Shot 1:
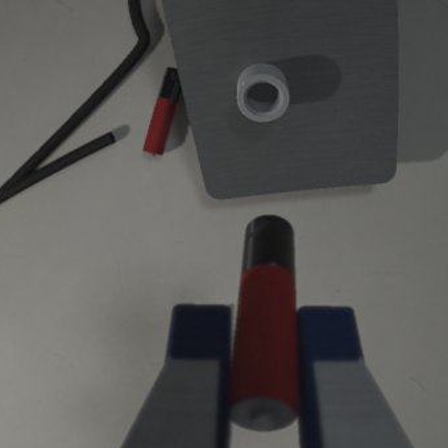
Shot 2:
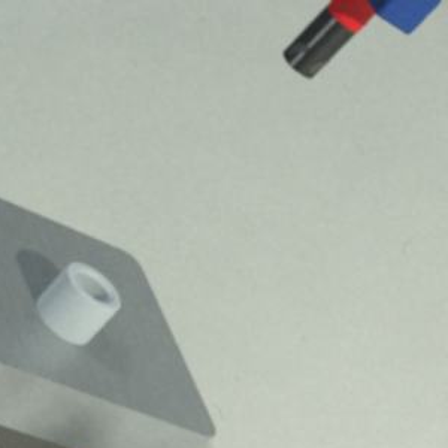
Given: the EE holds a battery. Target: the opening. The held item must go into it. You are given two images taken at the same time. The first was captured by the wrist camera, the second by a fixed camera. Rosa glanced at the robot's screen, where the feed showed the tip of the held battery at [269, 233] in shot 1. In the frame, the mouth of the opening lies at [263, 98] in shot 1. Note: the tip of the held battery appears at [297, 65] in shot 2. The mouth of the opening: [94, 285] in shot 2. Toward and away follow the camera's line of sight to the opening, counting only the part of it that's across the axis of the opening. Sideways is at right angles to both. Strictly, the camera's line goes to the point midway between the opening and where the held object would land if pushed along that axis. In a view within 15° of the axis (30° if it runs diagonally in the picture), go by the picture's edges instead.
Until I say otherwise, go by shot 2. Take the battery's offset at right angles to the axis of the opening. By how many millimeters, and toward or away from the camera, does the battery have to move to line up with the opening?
1.4 mm away from the camera.

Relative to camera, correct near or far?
Far

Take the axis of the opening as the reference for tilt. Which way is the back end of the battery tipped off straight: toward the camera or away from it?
The back end is tipped toward the camera.

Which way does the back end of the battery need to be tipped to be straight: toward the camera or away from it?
The back end needs to be tipped away from the camera.

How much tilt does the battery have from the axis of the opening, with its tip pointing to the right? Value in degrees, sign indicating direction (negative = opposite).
-2
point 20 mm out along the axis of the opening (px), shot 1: [265, 118]
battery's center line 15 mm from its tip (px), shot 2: [339, 21]
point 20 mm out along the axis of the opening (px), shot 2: [138, 237]
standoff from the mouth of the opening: 84.4 mm
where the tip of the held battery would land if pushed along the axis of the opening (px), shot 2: [95, 288]
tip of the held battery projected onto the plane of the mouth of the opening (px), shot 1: [259, 98]
